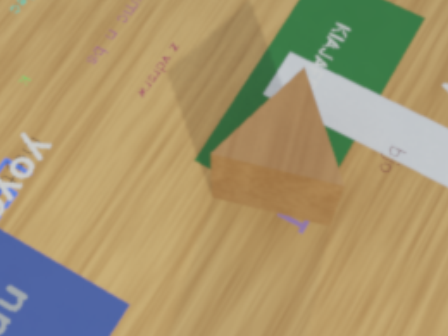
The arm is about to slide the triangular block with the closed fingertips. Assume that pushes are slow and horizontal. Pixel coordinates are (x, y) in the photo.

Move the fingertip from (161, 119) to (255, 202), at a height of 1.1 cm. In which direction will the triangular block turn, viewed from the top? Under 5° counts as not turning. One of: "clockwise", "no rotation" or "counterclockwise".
counterclockwise
